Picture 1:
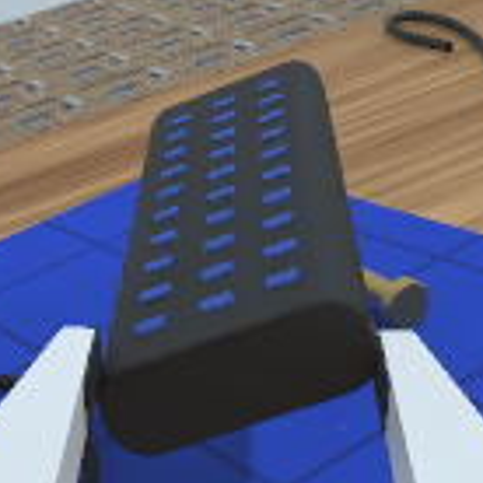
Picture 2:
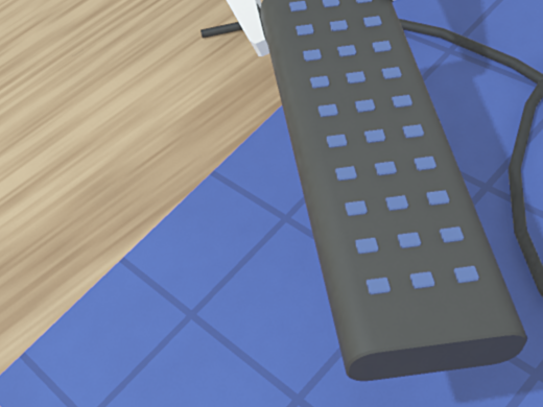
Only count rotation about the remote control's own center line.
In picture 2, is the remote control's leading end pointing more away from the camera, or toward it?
toward
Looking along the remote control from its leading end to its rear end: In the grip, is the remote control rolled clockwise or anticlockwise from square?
clockwise
